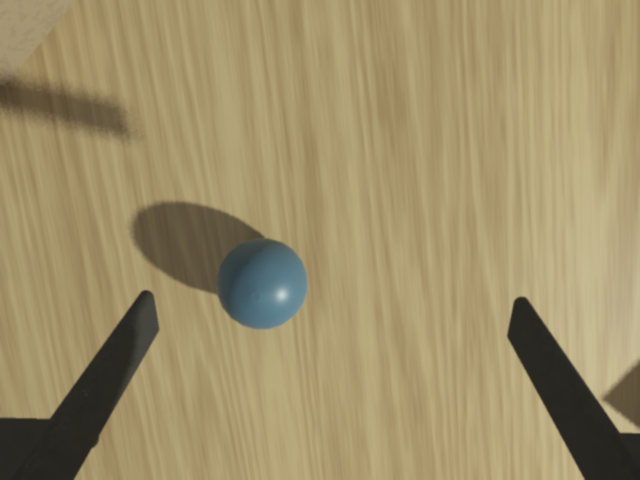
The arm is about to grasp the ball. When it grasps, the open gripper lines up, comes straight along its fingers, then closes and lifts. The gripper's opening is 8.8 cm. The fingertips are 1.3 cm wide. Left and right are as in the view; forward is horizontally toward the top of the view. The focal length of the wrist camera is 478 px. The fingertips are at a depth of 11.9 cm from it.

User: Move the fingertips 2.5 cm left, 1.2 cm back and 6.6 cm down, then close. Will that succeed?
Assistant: Yes.

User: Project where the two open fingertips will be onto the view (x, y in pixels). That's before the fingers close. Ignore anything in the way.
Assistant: [158, 288] and [382, 292]

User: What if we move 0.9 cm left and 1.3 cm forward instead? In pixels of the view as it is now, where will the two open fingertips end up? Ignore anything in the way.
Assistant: [119, 260] and [477, 266]

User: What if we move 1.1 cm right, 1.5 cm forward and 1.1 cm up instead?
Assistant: [182, 262] and [580, 269]
